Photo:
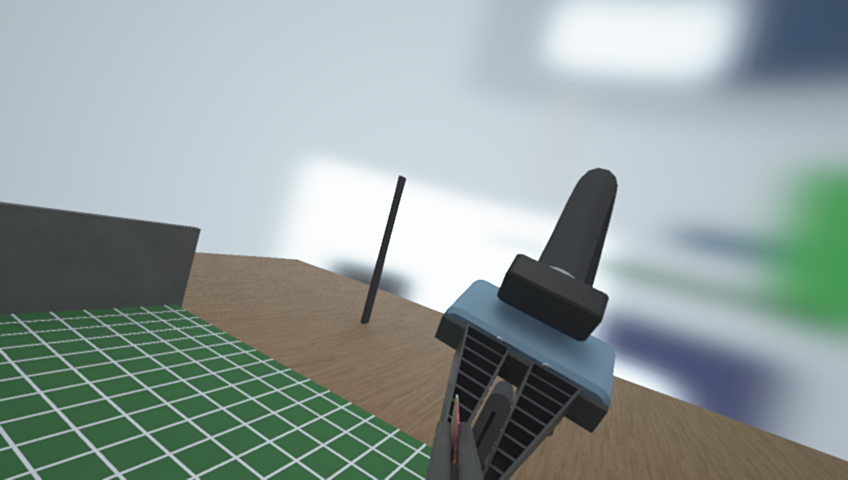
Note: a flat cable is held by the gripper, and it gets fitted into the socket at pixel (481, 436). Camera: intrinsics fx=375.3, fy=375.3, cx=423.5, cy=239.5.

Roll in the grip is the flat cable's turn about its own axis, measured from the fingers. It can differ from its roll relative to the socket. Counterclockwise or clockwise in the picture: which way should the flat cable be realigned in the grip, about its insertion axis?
counterclockwise

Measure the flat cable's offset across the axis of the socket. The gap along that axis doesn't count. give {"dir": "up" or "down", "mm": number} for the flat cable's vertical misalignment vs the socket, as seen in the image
{"dir": "up", "mm": 7.8}

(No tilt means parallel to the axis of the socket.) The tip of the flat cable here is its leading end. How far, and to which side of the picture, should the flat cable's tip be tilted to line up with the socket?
10° to the right

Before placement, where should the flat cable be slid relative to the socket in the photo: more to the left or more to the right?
It should be slid more to the right.

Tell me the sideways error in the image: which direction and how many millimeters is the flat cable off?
Left, 10.6 mm

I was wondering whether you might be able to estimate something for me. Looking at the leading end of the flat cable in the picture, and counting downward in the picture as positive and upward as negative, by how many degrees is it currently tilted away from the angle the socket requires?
-10°

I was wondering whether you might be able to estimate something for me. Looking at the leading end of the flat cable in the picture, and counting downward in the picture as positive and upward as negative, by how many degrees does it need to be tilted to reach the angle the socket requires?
+10°

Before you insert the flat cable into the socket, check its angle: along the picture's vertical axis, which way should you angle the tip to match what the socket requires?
Down

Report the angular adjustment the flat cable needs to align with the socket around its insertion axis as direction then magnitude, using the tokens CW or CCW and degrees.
CW 19

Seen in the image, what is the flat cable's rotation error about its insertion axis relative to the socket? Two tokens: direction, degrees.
anticlockwise 19
